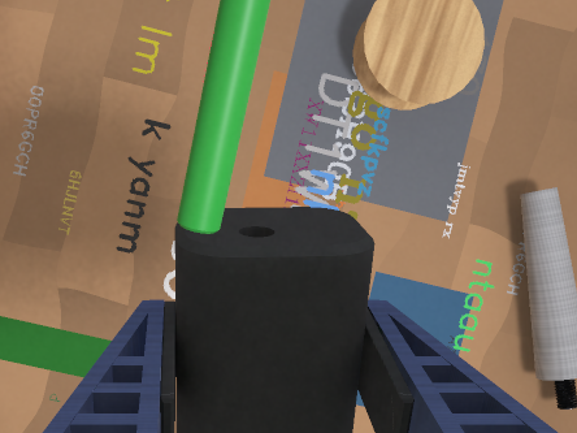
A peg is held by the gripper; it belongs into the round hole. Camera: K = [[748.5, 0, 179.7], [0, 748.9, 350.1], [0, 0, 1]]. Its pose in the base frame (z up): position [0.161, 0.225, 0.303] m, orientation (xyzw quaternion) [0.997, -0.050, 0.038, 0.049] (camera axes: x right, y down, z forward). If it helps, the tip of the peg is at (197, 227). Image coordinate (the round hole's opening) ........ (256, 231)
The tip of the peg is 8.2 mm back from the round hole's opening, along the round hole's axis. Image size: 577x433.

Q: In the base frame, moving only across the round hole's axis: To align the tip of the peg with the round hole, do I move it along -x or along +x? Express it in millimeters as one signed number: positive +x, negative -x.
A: 12.1
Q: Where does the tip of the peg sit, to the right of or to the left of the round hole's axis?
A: Left
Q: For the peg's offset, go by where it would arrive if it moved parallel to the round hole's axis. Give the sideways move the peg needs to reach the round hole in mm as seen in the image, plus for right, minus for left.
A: +7.7 mm
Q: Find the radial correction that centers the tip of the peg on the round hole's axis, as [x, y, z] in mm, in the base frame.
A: [12.1, 7.8, -22.7]
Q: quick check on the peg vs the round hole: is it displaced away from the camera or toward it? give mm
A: toward the camera, 25.8 mm
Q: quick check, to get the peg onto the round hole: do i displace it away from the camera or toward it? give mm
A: away from the camera, 25.8 mm
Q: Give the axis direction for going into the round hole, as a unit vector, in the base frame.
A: [-0.06, -0.93, -0.35]
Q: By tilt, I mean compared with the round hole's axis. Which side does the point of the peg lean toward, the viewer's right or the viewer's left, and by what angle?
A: The viewer's left, 11°
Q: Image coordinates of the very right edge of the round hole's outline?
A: (275, 232)
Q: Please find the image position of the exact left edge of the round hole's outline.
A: (238, 231)
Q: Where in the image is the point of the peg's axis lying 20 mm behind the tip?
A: (236, 43)
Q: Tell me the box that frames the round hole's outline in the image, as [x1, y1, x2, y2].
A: [238, 226, 275, 237]
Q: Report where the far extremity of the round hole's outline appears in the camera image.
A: (256, 226)
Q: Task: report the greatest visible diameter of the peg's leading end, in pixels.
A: 36 px
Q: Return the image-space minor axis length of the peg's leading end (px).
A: 9 px
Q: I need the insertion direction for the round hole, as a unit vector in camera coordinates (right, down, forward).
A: [0.00, 0.90, 0.44]
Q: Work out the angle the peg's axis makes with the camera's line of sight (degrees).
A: 75°
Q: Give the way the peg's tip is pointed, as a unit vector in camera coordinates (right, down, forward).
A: [-0.19, 0.89, 0.41]
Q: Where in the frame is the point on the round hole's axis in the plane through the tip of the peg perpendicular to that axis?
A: (259, 176)
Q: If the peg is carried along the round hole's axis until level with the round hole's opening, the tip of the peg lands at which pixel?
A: (197, 294)
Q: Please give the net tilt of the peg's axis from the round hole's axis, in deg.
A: 11°
